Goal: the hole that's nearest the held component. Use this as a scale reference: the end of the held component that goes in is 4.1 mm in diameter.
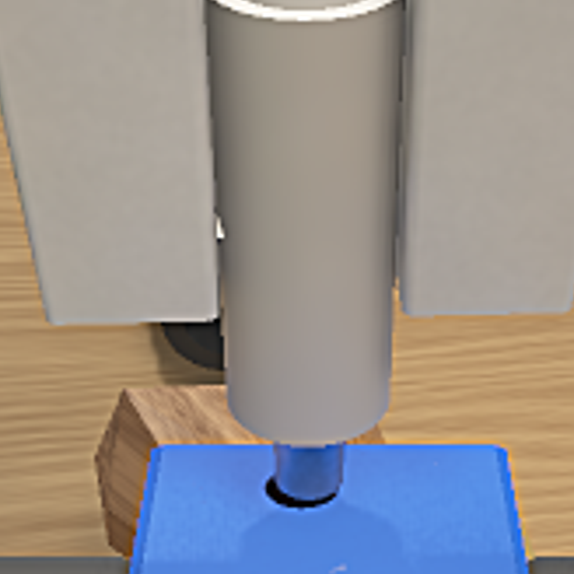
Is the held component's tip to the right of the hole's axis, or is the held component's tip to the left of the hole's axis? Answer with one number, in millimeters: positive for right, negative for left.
0.5

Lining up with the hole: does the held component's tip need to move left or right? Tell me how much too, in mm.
left, 0.5 mm

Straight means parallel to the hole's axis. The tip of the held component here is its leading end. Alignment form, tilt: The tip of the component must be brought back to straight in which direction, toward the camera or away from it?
The tip must be brought back 7° toward the camera.

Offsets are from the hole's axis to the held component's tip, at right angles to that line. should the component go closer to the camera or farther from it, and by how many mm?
farther from the camera, 1.1 mm

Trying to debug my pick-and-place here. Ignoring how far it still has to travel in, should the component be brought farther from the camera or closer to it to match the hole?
Farther
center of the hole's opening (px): (301, 487)
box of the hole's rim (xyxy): [266, 468, 336, 507]
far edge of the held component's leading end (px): (308, 457)
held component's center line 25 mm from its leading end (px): (305, 78)
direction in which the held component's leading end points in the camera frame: [0.00, 0.73, 0.69]
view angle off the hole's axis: 57°
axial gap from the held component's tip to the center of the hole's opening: 1.4 mm
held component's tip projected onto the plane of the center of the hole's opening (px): (309, 497)
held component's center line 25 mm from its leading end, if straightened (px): (305, 55)
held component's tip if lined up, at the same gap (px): (301, 468)
